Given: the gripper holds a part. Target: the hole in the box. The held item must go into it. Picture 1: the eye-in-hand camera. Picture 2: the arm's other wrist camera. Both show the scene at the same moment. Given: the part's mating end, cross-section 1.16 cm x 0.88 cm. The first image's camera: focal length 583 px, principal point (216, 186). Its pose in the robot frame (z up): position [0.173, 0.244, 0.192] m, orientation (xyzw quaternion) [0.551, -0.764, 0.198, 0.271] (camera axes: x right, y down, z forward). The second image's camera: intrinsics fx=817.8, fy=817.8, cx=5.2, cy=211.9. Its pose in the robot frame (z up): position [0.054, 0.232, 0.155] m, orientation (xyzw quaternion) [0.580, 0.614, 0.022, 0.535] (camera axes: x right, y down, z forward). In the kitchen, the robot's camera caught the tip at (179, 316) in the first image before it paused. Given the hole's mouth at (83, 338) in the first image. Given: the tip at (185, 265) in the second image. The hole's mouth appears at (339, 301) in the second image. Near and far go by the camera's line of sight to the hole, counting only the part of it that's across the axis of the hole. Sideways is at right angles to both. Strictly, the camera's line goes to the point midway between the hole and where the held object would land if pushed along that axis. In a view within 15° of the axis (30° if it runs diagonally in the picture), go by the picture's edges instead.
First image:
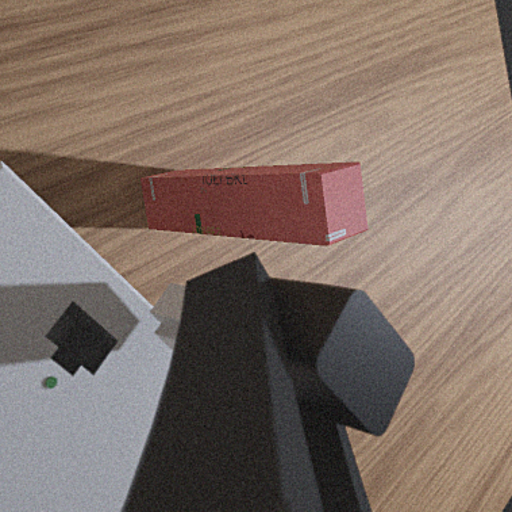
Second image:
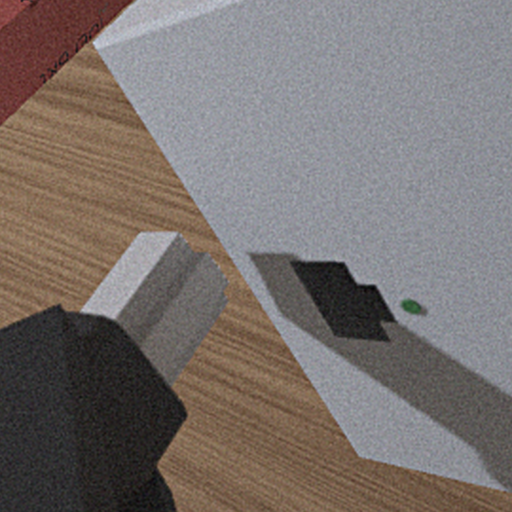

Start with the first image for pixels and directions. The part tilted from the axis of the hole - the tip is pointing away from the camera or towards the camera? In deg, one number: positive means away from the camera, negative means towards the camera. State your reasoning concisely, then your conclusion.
If it were straight, the part would be seen about 37° from end-on
It's seen about 34° from end-on
Its tail end leans 37 - 34 = 3° towards the camera, so its tip points away from the camera
Answer: 3
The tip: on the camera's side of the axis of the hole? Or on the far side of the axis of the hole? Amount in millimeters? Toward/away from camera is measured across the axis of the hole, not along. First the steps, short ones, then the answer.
The first image: tip at (179, 316), hole at (83, 338)
The second image: tip at (185, 265), hole at (339, 301)
Let g be the gap along the axis, d the offset away from the first image's camera, and s the offset downward in the first image
s ≈ -9.2 mm
In the first image it looks 14.3 mm out along the axis: 0.49 g + 0.87 d + 0.07 s = 14.3
In the second image it looks 5.8 mm out along the axis: 0.82 g - 0.25 d - 0.51 s = 5.8
Solving: g = 5.6 mm, d = 14.0 mm
Answer: 14.0 mm to the far side
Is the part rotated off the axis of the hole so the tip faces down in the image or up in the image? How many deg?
1° down
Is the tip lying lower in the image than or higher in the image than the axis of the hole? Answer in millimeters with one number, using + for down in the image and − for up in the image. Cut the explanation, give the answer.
-9.2
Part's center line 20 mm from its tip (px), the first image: (248, 333)
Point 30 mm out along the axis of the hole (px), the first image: (183, 382)
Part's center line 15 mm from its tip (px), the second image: (117, 359)
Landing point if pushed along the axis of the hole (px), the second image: (209, 234)
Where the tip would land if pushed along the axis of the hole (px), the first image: (162, 311)
